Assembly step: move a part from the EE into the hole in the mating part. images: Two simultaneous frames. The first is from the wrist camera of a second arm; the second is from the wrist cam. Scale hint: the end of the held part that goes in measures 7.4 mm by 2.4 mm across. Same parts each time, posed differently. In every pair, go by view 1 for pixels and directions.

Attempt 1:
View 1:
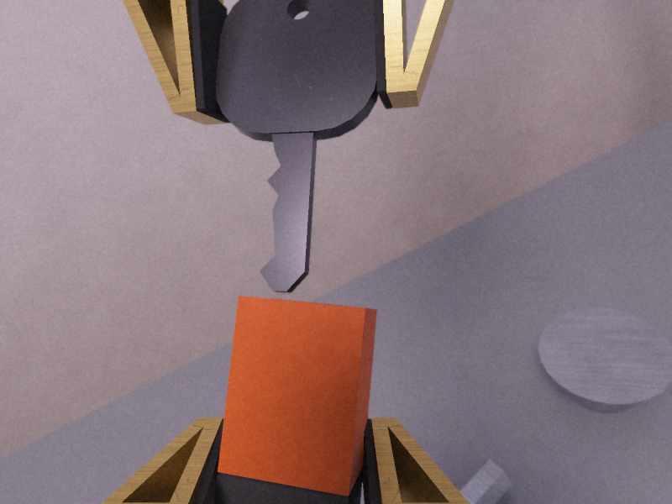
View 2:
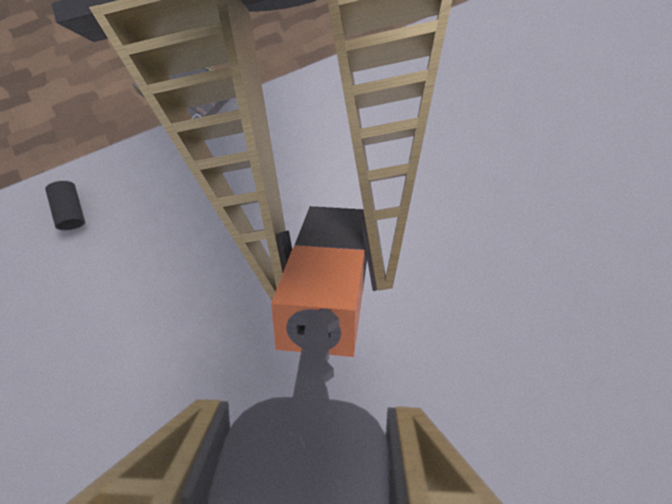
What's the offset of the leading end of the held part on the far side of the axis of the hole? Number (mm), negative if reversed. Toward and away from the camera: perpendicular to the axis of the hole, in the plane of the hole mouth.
-5.8
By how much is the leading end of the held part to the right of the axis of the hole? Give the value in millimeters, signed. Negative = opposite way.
-4.9
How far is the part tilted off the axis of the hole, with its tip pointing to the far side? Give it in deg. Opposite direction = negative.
-3
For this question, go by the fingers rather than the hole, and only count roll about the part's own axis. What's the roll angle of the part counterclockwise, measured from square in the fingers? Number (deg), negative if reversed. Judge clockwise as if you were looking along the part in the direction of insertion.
0
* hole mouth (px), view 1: (312, 303)
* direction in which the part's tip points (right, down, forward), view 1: [-0.05, 0.98, -0.17]

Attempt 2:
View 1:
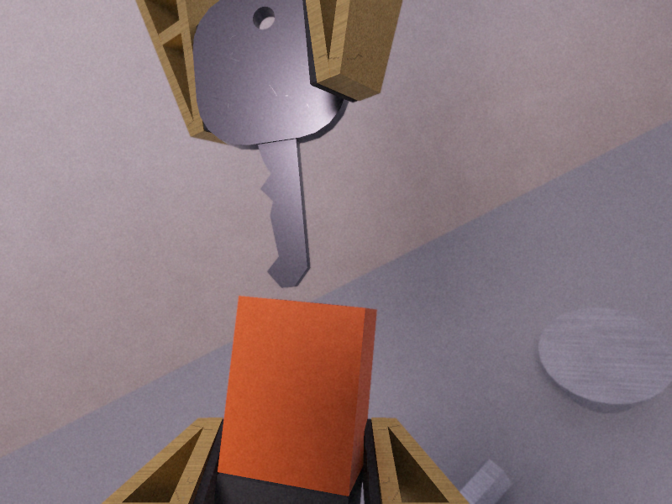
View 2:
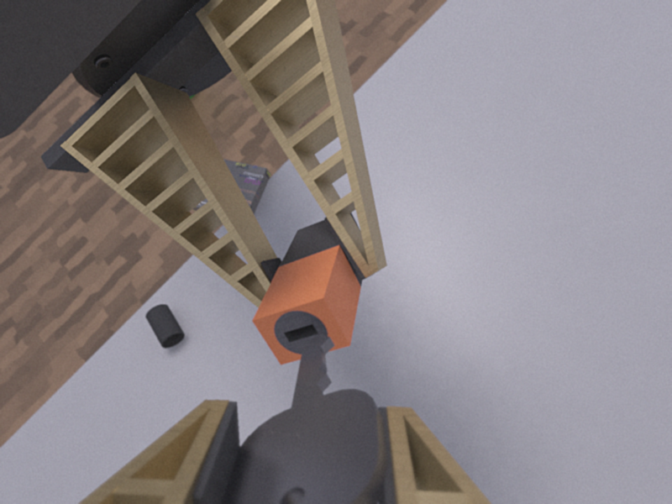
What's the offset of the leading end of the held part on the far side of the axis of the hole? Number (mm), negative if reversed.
3.2
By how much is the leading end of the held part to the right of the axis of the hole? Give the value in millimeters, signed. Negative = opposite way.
-4.1
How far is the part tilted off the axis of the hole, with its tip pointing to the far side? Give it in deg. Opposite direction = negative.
3
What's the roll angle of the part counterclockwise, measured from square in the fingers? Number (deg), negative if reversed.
27
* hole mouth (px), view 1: (312, 303)
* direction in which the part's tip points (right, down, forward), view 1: [0.09, 0.99, -0.05]

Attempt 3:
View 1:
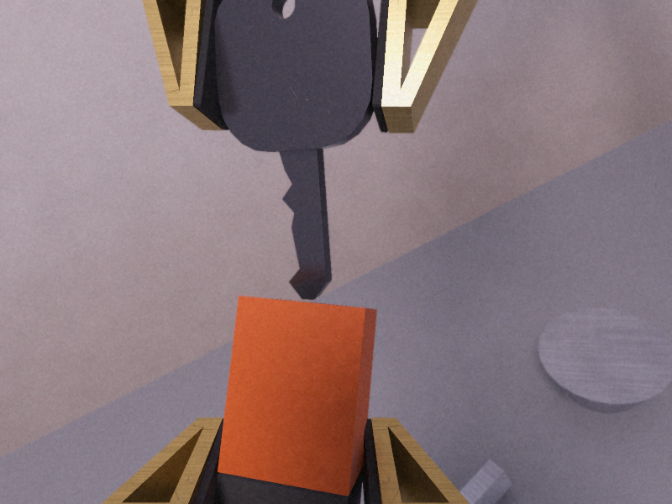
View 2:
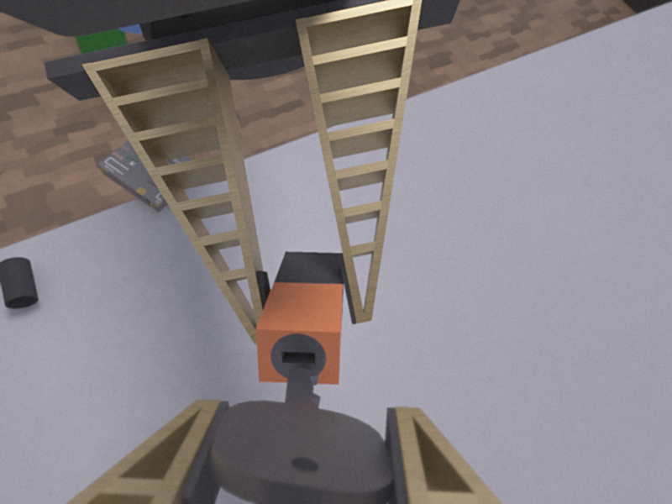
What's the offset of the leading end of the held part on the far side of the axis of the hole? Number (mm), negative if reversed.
4.0
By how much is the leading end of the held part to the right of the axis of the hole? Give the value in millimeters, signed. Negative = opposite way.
-0.3
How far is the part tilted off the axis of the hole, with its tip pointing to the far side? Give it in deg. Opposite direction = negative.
17
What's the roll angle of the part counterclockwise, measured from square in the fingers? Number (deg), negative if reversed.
-10
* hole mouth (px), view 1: (312, 303)
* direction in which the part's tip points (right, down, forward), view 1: [0.06, 0.98, 0.18]
